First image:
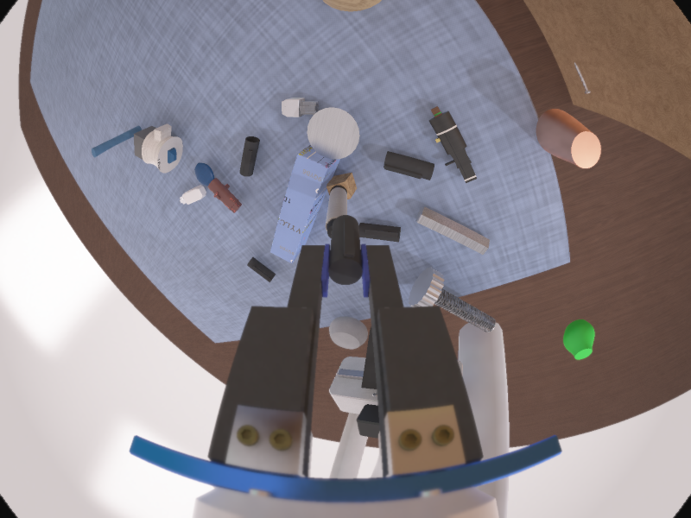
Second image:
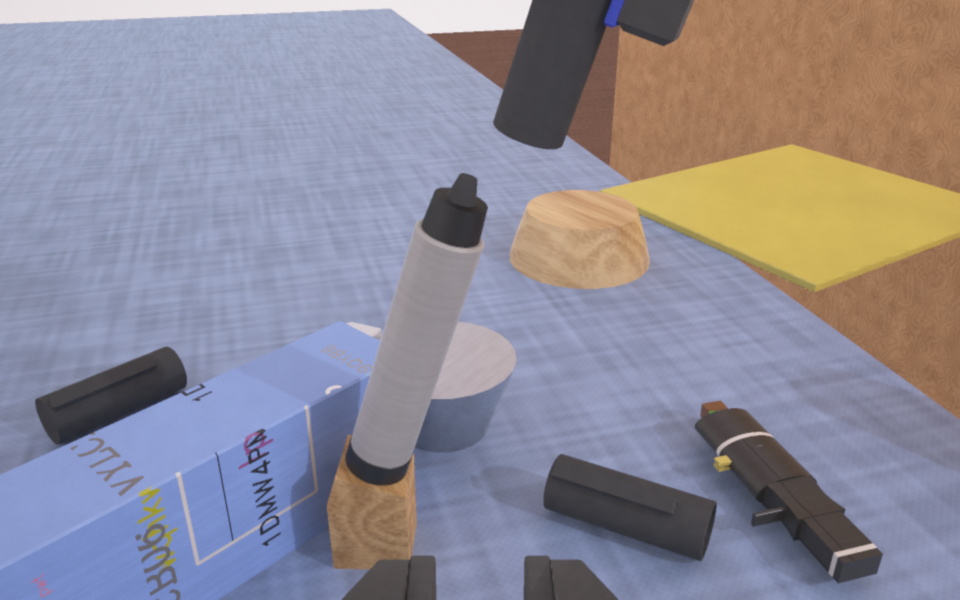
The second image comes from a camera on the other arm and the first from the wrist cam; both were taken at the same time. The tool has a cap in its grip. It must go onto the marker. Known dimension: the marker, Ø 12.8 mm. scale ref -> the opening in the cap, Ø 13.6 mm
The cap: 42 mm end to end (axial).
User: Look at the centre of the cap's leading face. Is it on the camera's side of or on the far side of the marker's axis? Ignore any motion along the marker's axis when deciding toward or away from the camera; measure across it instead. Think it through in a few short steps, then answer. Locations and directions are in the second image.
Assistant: The second image: leading end at (527,134), marker at (468,177)
The first image: leading end at (345,226), marker at (335,236)
Let g be the gap along the axis, d the offset away from the second image's camera, and s the offset to the right in the second image
s ≈ 8.7 mm
In the second image it looks 12.3 mm out along the axis: 0.95 g + 0.32 d - 0.01 s = 12.3
In the first image it looks -6.1 mm out along the axis: 0.51 g - 0.82 d - 0.25 s = -6.1
Solving: g = 9.4 mm, d = 10.7 mm
Answer: far side
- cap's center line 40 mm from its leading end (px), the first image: (345,269)
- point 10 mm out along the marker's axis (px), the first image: (335,244)
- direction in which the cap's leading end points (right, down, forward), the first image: [0.00, -0.59, 0.80]
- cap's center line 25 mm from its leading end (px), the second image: (568,15)
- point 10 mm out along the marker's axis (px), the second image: (483,131)
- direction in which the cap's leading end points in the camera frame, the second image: [-0.29, 0.84, 0.46]
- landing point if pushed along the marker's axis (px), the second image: (513,175)
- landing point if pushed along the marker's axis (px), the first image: (345,219)
